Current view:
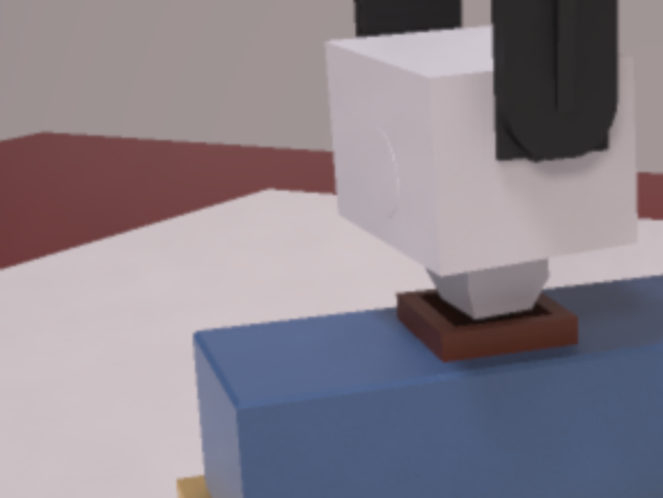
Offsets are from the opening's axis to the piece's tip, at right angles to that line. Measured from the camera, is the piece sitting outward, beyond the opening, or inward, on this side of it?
Inward

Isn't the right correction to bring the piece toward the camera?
No

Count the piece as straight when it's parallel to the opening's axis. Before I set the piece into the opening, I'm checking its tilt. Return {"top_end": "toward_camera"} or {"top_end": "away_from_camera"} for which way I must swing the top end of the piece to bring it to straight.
{"top_end": "away_from_camera"}

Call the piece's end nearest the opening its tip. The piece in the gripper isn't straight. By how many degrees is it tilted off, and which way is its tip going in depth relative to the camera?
2°, tip away from the camera

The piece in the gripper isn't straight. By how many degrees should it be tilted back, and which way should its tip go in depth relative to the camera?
2°, tip toward the camera
